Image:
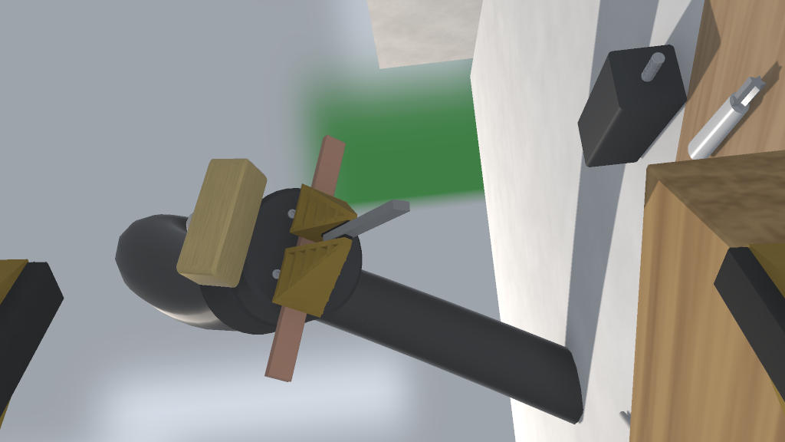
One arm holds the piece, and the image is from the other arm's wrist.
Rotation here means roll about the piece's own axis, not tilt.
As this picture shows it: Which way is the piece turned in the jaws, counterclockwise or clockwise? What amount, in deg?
Counterclockwise, 15 deg
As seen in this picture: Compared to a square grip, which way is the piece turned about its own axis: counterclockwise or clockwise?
Counterclockwise
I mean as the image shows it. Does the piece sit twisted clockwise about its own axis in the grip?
No
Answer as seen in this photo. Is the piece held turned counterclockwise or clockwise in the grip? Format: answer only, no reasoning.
Counterclockwise
